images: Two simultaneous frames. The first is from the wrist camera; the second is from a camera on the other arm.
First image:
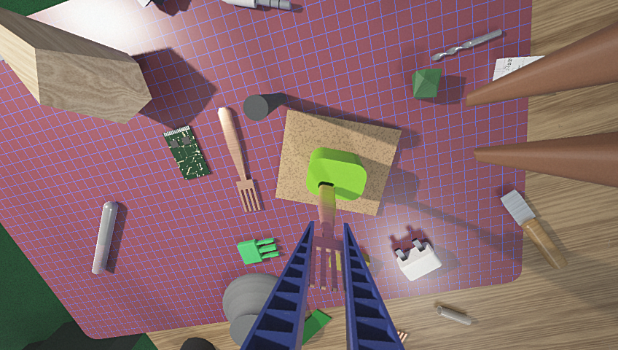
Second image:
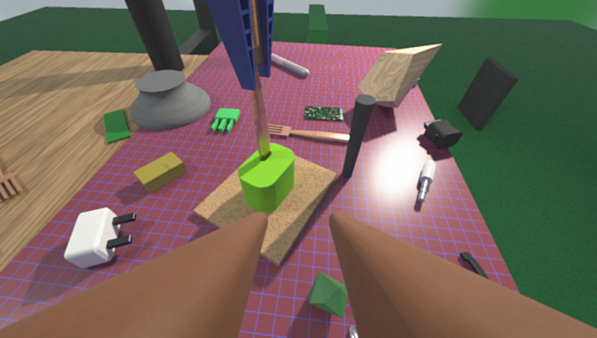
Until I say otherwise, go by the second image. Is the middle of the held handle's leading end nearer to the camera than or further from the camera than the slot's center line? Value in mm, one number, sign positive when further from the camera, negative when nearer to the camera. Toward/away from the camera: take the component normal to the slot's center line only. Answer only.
0
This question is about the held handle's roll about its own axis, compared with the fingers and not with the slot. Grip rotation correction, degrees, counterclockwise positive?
+9°
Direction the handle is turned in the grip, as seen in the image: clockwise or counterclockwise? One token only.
clockwise
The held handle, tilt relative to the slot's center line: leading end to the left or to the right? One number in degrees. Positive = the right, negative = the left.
0
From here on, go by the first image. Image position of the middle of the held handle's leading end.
[326, 187]
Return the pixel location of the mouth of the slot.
[326, 186]
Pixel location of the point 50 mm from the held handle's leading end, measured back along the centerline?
[327, 215]
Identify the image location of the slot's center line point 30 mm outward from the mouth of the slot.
[326, 201]
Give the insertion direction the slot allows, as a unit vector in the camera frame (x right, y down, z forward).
[0.06, -0.35, 0.93]
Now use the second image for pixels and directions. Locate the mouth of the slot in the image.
[264, 155]
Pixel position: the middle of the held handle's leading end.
[265, 153]
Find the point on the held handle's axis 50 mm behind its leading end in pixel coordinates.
[258, 104]
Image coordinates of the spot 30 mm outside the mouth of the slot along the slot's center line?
[261, 128]
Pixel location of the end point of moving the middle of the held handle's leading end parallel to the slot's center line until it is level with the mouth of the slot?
[265, 155]
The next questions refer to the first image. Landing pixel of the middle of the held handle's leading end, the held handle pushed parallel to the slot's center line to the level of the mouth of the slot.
[326, 186]
